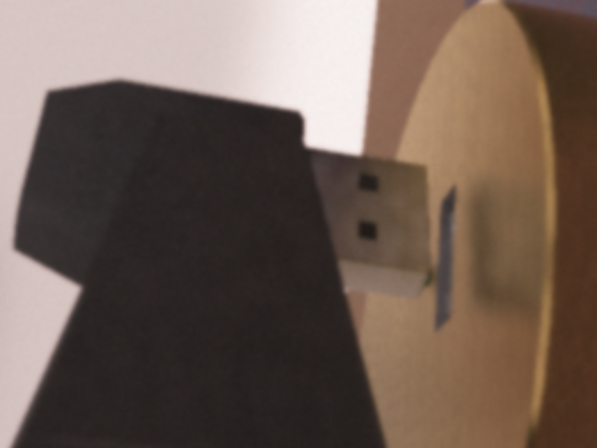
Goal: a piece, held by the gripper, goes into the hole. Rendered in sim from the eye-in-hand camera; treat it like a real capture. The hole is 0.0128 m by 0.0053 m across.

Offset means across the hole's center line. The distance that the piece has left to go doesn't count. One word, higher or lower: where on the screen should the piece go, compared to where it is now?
lower
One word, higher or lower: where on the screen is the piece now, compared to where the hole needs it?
higher
